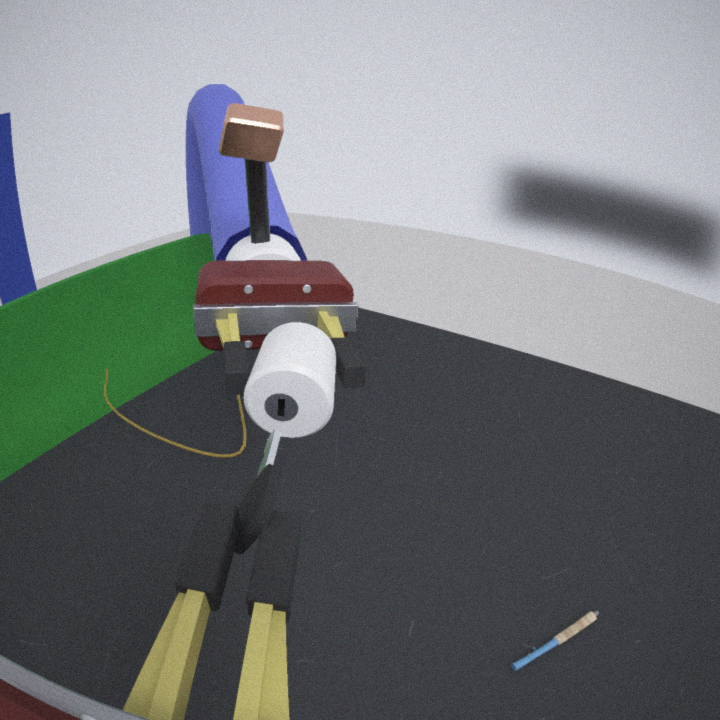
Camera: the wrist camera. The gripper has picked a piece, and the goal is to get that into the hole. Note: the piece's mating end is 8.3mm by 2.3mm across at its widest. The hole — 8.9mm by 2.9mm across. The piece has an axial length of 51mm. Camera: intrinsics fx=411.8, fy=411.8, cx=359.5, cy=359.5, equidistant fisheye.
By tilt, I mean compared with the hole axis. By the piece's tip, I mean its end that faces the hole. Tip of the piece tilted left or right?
Right
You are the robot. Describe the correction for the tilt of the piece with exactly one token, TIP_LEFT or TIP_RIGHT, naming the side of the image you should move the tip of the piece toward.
TIP_LEFT
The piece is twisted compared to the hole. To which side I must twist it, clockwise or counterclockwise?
Counterclockwise
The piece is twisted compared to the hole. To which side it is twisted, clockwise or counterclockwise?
Clockwise
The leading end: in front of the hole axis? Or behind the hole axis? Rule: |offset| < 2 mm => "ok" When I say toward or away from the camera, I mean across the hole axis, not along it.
In front
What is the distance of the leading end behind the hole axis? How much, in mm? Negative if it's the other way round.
-2.4
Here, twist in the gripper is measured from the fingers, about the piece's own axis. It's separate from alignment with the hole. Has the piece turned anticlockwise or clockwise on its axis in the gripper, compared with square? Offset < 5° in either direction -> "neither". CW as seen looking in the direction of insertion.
Clockwise
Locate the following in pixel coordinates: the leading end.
[274, 432]
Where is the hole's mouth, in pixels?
[281, 407]
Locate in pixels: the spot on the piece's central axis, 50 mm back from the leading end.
[245, 542]
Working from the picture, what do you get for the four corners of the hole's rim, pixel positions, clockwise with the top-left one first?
[278, 398], [285, 399], [284, 416], [277, 415]
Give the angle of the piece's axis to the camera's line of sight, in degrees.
41°
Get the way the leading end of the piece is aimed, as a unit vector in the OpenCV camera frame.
[0.01, -0.48, 0.87]
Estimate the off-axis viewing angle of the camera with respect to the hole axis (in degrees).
37°
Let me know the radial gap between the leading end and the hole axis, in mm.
2.4 mm
